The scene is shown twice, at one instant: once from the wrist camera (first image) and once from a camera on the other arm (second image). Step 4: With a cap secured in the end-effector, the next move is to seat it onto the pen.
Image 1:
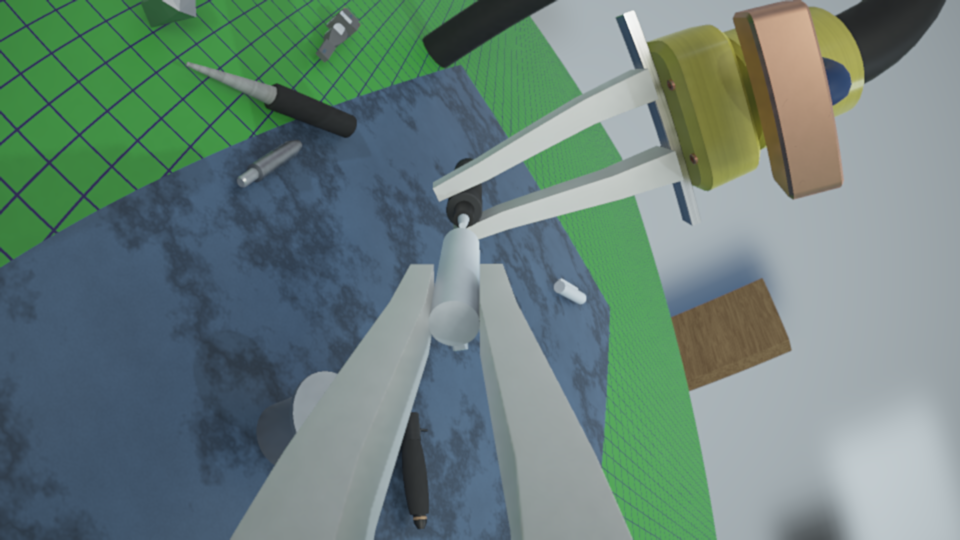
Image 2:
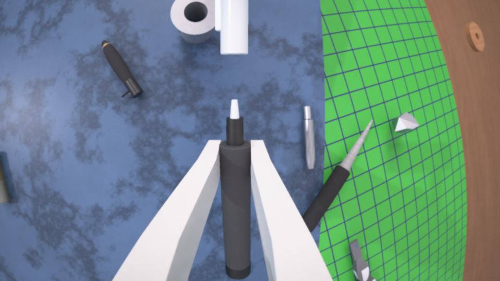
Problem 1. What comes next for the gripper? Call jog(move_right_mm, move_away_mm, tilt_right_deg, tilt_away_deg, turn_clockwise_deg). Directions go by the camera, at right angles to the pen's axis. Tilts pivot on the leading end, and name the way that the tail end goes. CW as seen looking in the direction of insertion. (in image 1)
jog(0.0, 0.0, 0, 0, 0)
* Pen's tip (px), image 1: [462, 225]
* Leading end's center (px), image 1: [461, 244]
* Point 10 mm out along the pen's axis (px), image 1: [462, 234]
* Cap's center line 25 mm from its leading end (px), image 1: [458, 274]
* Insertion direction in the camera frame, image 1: [0.00, -0.39, 0.92]
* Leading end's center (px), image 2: [234, 54]
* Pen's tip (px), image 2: [234, 99]
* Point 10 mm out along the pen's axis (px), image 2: [234, 78]
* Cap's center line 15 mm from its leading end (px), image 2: [234, 21]
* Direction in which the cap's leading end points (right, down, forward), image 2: [0.00, 0.96, 0.29]
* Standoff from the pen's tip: 21.0 mm
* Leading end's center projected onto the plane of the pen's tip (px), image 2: [234, 99]
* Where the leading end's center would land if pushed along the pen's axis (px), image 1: [462, 225]
